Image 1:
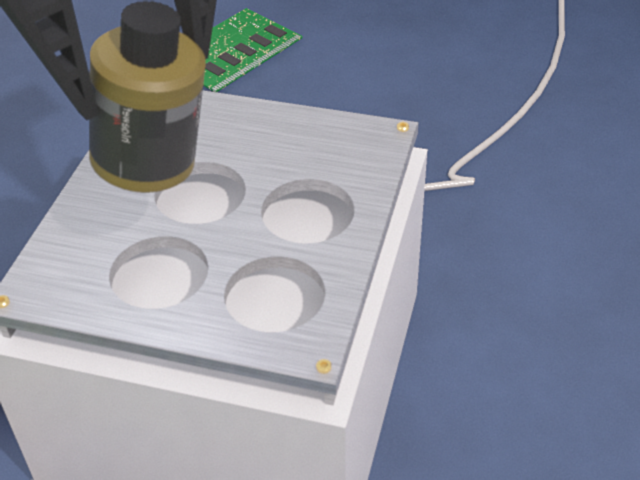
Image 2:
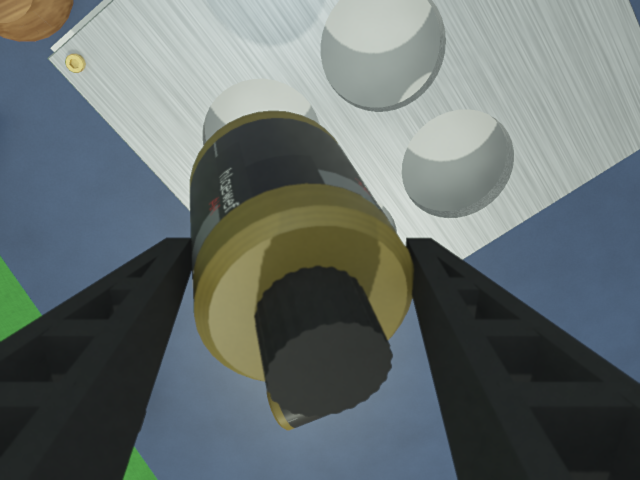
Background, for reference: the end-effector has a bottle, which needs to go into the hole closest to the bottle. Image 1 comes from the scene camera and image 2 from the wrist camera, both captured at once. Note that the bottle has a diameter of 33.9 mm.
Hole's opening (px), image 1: (158, 271)
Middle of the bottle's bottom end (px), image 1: (142, 161)
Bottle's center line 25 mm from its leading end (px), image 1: (145, 100)
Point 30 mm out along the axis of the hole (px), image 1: (146, 210)
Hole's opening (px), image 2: (262, 139)
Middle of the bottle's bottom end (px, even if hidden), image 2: (270, 184)
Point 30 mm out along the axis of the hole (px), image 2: (258, 172)
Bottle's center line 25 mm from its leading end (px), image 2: (290, 247)
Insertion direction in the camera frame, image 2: [-0.06, -0.44, 0.90]
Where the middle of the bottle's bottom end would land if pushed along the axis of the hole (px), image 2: (273, 128)
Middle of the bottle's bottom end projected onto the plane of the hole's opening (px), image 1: (161, 261)
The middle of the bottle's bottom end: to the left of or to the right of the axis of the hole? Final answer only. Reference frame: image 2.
Right
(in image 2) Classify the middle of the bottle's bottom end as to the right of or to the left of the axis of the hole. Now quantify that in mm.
3.3 mm right
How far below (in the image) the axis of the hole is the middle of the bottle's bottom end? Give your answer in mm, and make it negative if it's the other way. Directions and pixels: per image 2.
-3.3
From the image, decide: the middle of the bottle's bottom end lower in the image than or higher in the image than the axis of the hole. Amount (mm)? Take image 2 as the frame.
3.3 mm higher
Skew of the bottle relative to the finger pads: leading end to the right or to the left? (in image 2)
Left
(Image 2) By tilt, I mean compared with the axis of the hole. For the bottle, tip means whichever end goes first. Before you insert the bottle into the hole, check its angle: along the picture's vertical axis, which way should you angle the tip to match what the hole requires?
Down
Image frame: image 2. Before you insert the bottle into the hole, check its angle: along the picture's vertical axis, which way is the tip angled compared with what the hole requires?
Up
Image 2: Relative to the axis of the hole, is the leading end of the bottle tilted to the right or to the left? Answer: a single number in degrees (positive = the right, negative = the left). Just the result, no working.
-9
